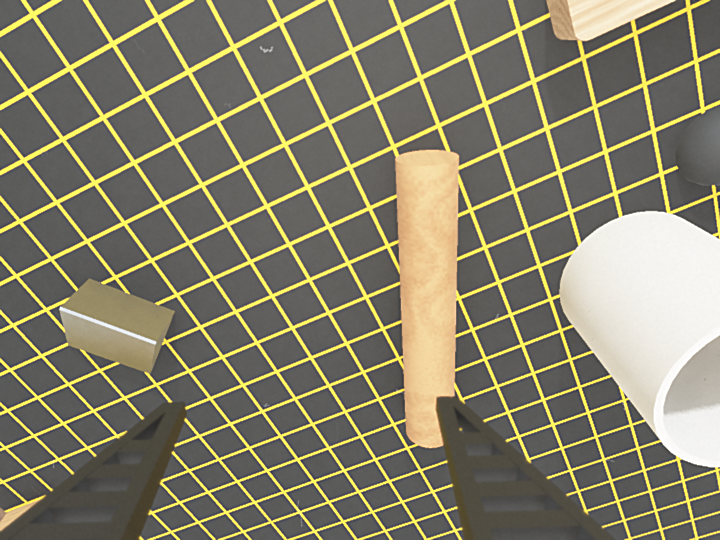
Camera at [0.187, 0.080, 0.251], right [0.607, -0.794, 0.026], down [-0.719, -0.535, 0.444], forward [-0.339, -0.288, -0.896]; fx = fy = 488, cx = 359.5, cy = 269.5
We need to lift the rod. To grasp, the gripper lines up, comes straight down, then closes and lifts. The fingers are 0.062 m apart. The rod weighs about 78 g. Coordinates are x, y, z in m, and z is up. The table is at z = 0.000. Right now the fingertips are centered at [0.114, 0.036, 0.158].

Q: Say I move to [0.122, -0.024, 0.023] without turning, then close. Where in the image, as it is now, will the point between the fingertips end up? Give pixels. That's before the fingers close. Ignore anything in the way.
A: [431, 271]

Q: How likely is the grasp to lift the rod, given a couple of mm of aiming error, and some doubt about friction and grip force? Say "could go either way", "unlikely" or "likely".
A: could go either way

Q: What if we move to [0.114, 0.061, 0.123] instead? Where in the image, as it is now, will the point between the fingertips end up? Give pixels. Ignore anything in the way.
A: [249, 287]

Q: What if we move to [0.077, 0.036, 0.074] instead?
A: [274, 323]

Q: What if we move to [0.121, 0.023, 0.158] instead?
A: [369, 411]

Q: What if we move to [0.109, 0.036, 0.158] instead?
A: [298, 419]
